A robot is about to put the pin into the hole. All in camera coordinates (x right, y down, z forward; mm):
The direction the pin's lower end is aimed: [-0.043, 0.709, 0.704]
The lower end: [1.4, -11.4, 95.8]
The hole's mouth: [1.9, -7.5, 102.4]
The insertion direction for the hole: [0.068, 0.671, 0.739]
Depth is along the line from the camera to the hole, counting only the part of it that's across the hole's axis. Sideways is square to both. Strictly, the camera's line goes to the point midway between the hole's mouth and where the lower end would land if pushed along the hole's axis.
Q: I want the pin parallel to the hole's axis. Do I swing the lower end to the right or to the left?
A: Right
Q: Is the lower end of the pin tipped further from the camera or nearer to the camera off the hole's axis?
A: Nearer
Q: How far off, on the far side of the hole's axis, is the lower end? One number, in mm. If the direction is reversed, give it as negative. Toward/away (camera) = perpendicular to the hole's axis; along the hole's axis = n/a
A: -1.6
